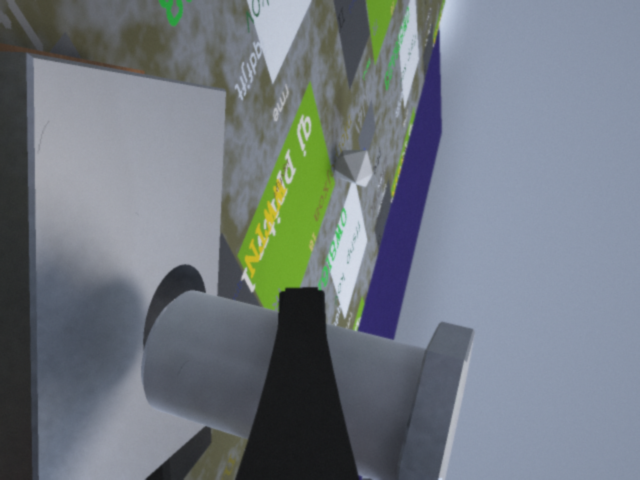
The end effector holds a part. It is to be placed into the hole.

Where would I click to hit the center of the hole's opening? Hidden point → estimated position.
(177, 322)
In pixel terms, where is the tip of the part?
(171, 347)
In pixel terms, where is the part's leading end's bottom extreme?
(156, 398)
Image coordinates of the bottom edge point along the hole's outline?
(163, 381)
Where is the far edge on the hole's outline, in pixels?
(203, 328)
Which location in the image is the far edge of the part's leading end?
(194, 350)
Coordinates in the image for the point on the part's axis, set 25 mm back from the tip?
(274, 376)
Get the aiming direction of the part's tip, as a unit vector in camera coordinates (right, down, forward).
[-0.94, -0.20, 0.29]
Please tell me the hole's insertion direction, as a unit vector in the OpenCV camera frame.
[-0.95, -0.12, 0.30]
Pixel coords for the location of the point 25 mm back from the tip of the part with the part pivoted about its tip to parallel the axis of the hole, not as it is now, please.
(274, 368)
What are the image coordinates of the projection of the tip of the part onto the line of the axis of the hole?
(218, 330)
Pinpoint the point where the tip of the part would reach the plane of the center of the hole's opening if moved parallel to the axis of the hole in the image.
(125, 338)
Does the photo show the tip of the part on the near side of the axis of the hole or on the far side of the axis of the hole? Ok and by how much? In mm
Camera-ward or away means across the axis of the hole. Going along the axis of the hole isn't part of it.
near side, 21.8 mm
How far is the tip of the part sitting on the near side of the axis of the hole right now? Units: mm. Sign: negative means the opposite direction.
21.8
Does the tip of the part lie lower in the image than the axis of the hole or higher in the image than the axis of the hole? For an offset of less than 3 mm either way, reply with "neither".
lower
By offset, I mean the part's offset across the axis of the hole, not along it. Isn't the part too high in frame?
No
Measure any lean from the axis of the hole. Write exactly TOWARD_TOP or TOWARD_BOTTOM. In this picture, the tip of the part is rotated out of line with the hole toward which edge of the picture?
TOWARD_TOP
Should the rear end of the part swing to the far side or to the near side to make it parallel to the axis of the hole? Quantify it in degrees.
near side, 2°
